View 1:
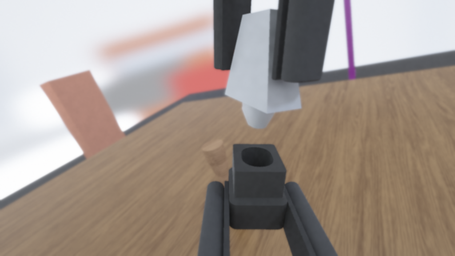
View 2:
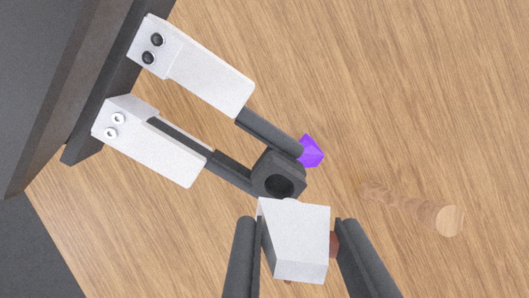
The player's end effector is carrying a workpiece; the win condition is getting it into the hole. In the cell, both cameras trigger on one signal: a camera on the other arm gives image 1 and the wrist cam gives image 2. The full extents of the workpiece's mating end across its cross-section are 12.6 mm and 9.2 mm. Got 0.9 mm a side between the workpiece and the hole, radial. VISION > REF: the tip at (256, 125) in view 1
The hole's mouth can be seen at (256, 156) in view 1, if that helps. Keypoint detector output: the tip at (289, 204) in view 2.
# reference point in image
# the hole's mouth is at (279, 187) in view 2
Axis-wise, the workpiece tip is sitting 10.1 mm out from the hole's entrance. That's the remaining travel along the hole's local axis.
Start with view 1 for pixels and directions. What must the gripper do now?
Roll the workpiece 26.2° clockwise, as seen from its rear end. Shift the workpiece 1 mm to the right and 5 mm toward the viewer. Then push it straight in.

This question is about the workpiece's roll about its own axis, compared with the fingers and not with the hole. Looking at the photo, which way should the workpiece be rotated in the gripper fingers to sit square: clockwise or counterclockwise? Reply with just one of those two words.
counterclockwise

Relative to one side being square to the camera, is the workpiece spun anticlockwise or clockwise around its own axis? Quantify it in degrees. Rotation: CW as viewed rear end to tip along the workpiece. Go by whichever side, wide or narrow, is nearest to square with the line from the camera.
anticlockwise, 35.3°
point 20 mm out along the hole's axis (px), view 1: (260, 100)
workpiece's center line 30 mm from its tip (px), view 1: (263, 32)
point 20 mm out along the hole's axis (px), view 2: (281, 211)
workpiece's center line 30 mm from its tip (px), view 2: (298, 257)
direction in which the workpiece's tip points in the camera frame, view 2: [0.01, -0.31, 0.95]
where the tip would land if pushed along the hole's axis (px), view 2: (287, 192)
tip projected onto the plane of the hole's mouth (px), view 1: (255, 150)
